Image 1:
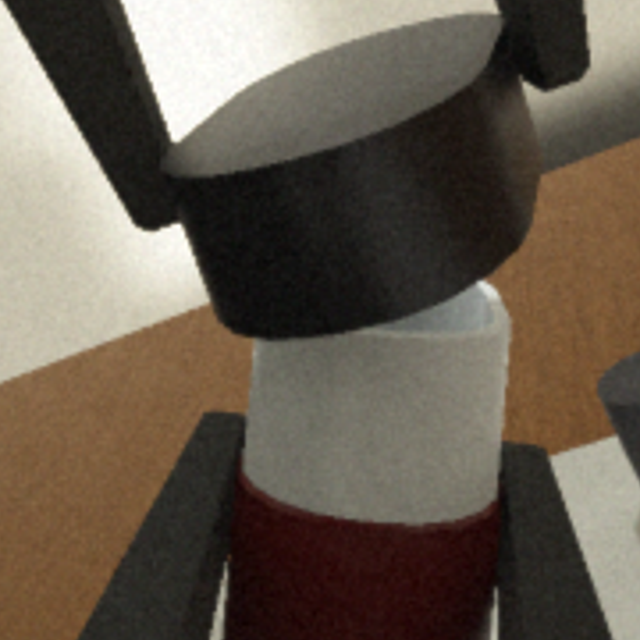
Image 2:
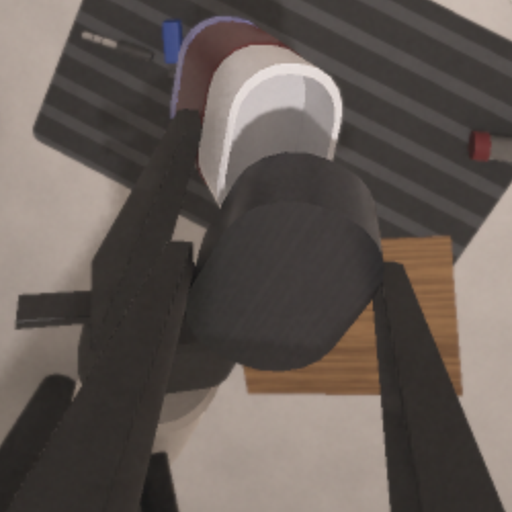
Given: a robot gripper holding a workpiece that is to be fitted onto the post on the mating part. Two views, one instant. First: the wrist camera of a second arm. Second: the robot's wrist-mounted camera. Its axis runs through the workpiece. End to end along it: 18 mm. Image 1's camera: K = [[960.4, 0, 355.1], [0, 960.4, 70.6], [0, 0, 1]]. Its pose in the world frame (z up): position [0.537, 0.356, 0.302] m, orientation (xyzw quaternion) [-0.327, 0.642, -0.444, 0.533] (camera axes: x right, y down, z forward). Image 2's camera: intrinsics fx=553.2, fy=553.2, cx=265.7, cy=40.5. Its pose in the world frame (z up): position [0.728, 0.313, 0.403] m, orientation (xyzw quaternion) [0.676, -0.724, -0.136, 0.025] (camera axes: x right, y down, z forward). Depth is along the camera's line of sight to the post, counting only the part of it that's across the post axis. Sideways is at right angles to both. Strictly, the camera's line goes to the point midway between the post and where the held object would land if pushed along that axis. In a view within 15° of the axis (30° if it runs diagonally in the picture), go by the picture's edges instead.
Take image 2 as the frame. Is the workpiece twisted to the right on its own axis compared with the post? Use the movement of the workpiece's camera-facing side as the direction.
Yes

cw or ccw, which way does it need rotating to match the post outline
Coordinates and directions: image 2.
ccw

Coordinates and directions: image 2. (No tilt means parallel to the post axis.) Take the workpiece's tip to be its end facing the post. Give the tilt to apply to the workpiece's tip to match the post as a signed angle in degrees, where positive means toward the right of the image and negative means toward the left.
-25.8°

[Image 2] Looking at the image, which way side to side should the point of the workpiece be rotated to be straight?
Left

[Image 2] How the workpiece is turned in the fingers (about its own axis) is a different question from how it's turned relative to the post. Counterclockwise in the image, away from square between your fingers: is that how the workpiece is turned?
No

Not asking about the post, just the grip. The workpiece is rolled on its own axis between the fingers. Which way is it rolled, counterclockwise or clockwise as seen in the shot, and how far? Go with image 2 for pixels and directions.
Clockwise, 23.4°

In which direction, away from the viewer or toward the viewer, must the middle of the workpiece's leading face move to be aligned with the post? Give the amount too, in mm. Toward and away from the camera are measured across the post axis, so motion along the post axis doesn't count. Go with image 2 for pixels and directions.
13 mm toward

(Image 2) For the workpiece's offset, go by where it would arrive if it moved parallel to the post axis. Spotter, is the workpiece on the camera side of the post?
No
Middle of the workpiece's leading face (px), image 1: (389, 220)
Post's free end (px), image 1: (385, 292)
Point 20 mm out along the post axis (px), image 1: (397, 147)
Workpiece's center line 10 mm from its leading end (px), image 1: (363, 144)
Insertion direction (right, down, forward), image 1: [-0.09, 1.00, -0.02]
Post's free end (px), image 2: (281, 150)
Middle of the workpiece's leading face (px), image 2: (284, 236)
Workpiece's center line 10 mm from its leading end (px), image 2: (282, 266)
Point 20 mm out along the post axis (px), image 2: (312, 184)
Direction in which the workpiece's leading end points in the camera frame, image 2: [0.08, -0.39, 0.92]
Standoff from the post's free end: 12 mm
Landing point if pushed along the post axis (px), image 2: (268, 211)
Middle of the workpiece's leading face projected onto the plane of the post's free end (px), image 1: (380, 323)
